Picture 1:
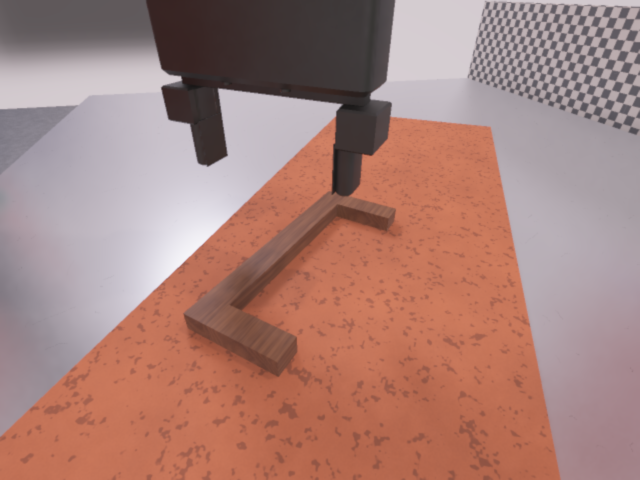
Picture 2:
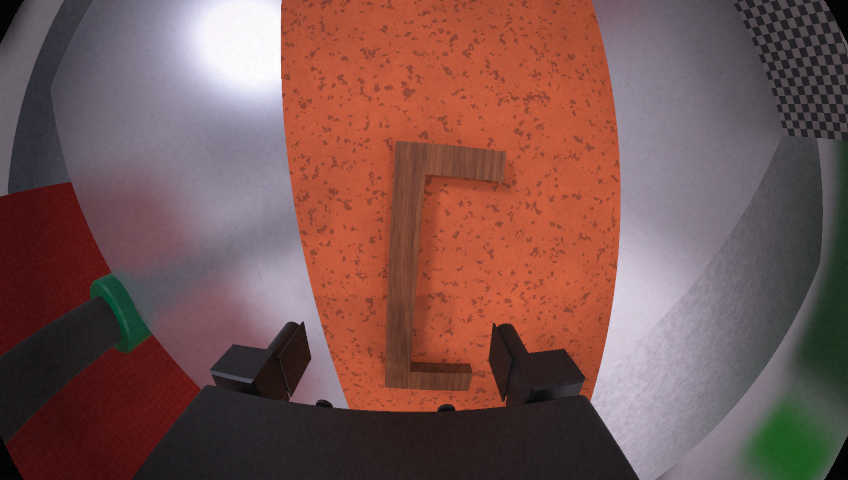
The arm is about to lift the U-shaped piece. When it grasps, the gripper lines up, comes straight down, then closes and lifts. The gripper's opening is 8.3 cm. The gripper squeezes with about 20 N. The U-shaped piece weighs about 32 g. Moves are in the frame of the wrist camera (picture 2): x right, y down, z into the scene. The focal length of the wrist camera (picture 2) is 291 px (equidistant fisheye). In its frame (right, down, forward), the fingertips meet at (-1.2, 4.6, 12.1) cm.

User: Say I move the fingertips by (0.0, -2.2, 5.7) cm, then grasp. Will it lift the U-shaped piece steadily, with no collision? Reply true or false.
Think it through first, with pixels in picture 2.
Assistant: Open fingertips: (339, 277) and (471, 277)
Their height above the table: 0.5 cm
Way in: clear.
The fingers overlap it by 0.7 cm from their tips.
Width at the pads: 1.8 cm
Once gripped, the pads press on it head-on.
Weight: about 32 g
Center of mass: (419, 282), 1.1 cm horizontally from the middle of where it's gripped
The pads can hold that.
Answer: true
